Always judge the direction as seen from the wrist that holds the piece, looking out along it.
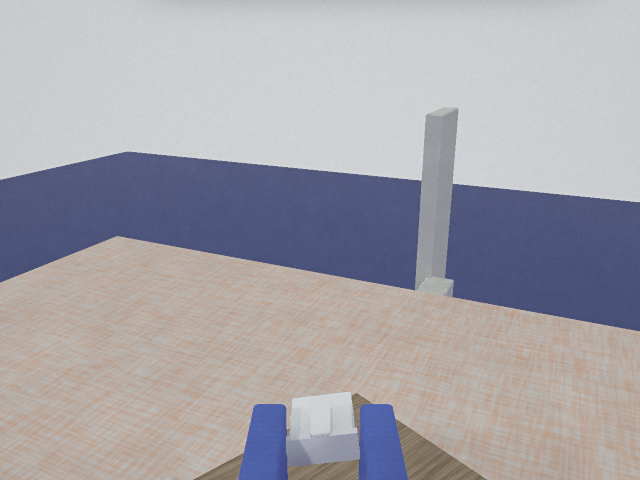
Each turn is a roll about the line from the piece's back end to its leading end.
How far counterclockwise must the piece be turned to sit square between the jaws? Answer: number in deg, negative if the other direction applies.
-8
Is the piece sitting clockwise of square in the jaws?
No
